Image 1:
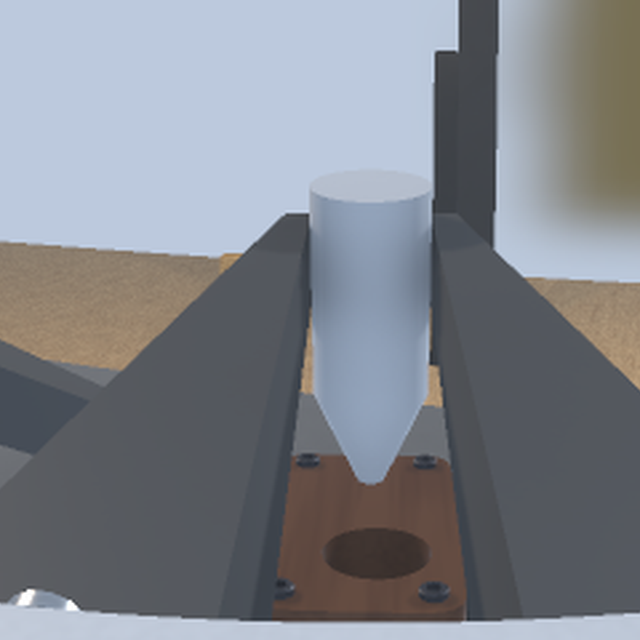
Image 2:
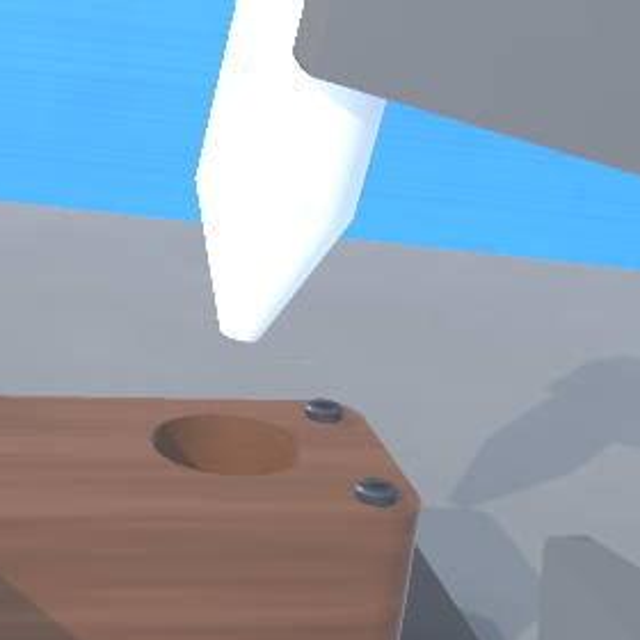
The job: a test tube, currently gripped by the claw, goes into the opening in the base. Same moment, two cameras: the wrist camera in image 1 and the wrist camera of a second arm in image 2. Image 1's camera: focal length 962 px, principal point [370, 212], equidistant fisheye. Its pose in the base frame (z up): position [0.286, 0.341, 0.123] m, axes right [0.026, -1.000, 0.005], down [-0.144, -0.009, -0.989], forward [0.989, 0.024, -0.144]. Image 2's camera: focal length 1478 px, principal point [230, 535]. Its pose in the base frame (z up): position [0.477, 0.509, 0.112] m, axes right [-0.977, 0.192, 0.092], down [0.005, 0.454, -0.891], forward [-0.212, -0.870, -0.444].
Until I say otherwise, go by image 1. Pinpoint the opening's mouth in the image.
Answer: [376, 552]

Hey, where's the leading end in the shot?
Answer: [370, 476]

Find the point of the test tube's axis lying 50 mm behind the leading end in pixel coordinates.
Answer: [370, 195]

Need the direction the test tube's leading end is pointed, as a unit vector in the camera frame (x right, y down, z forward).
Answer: [0.00, 0.96, 0.29]

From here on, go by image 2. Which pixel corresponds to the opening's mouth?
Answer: [228, 443]

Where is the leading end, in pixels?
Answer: [239, 334]

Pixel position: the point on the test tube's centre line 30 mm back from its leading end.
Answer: [304, 82]

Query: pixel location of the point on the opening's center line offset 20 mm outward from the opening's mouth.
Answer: [243, 289]

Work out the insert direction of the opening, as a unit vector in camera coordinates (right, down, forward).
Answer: [-0.09, 0.89, 0.44]

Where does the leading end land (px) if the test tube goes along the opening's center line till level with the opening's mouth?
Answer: [228, 447]

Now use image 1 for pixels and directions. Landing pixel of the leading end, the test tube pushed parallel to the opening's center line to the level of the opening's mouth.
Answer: [370, 551]

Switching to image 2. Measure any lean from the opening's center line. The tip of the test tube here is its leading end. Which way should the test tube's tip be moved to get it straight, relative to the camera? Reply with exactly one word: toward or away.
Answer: away

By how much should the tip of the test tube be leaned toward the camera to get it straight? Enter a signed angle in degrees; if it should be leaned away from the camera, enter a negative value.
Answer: -2°

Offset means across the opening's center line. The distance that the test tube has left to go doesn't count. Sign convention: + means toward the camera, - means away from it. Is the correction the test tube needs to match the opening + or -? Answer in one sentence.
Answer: The correction is -.

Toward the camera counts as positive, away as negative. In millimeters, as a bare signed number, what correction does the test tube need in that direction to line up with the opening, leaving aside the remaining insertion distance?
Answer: -1.2

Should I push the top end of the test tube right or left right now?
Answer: Left

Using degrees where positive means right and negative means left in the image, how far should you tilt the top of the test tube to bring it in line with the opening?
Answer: -8°
